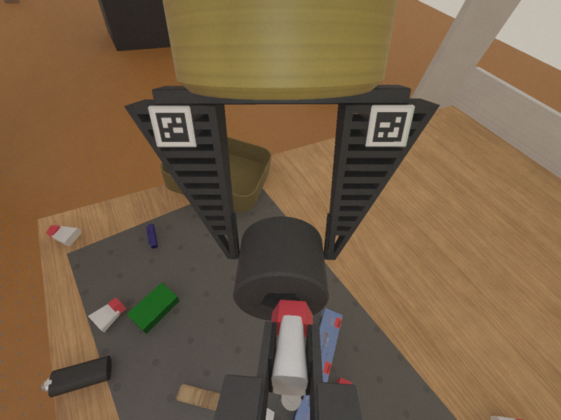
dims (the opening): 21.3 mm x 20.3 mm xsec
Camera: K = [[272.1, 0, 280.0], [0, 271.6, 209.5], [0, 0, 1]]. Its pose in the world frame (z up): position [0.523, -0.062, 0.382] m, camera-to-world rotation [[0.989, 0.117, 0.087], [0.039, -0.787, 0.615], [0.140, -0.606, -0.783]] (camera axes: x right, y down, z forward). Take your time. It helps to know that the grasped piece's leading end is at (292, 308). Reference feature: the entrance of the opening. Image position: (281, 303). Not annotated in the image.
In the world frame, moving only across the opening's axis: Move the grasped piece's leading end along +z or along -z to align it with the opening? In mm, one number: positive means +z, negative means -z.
-1.3
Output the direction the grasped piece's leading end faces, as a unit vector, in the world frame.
[0.05, 0.99, -0.14]
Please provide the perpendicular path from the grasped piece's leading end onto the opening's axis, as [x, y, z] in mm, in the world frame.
[-5.8, -0.2, -1.3]
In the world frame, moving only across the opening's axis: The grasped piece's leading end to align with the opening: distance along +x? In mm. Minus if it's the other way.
-5.8
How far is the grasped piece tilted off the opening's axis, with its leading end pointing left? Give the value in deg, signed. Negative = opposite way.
-3.2
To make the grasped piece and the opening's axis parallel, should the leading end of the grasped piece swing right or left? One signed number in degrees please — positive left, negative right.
3.2
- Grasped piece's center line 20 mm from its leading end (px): (290, 350)
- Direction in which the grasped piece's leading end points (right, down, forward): [0.07, -0.69, 0.72]
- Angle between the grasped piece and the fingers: 17.2°
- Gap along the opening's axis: 3.2 mm
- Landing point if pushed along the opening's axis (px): (292, 302)
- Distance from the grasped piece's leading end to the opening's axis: 6.0 mm
